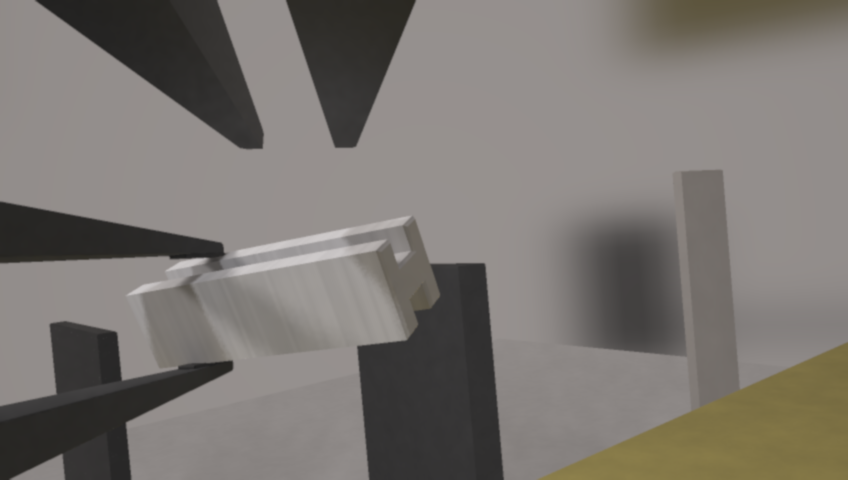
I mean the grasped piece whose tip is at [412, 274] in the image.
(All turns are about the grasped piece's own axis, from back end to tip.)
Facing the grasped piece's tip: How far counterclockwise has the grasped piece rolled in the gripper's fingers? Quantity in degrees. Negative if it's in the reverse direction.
+22
